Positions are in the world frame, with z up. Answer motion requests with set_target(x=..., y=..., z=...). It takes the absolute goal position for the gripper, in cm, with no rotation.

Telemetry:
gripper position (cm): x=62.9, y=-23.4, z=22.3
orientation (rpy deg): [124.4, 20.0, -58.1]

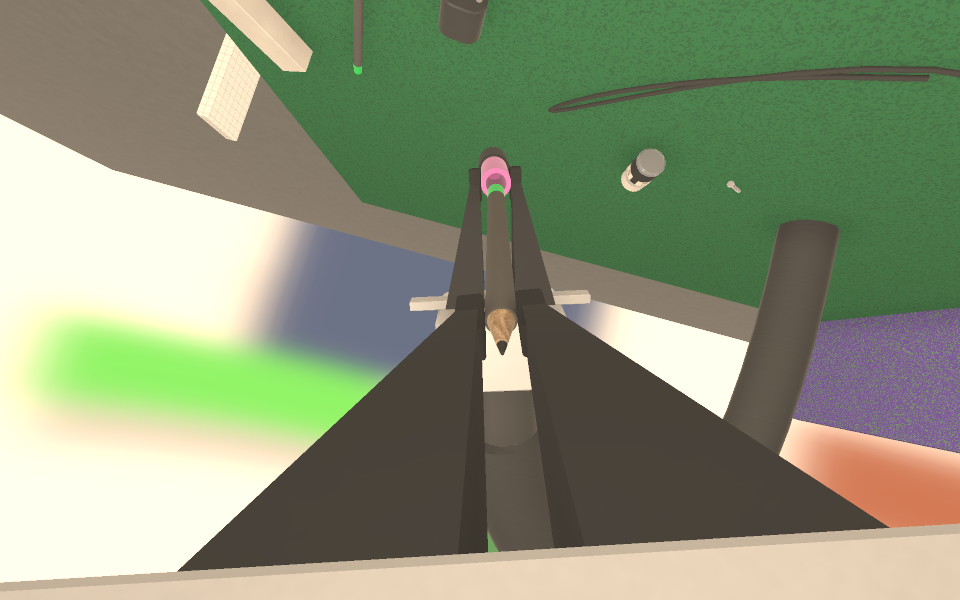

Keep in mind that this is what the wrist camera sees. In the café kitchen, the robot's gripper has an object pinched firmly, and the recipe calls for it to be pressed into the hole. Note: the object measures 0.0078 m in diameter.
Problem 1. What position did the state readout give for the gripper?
x=62.9, y=-23.4, z=22.3

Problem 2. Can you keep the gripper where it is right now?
set_target(x=62.9, y=-23.4, z=22.3)
